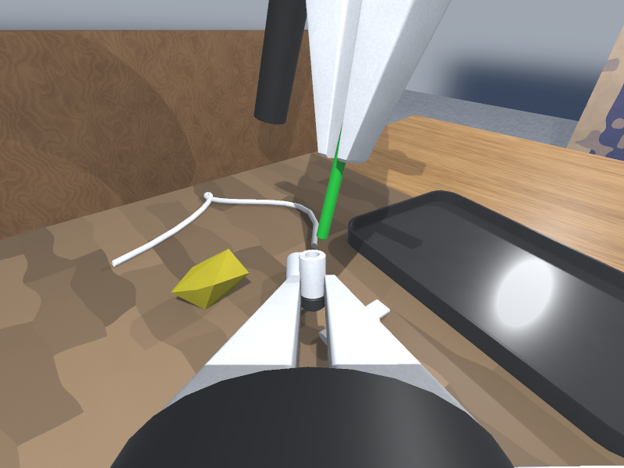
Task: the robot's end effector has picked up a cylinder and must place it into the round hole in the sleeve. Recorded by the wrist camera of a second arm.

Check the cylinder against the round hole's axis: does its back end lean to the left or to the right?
right
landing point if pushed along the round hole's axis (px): (321, 250)
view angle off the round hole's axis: 67.4°
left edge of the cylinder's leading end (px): (316, 236)
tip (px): (321, 237)

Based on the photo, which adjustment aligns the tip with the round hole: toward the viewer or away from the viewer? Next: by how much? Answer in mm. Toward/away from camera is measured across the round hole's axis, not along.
3.8 mm toward

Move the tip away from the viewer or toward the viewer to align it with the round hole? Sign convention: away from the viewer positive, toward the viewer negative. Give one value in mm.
-3.8
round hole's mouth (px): (312, 254)
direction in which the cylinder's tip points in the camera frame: [-0.21, 0.92, 0.34]
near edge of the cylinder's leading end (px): (321, 239)
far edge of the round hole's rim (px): (312, 251)
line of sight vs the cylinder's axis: 69.2°

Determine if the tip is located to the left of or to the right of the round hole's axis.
right

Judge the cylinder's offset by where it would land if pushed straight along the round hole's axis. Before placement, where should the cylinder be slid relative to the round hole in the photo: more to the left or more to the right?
It should be slid more to the left.
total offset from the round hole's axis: 5.6 mm
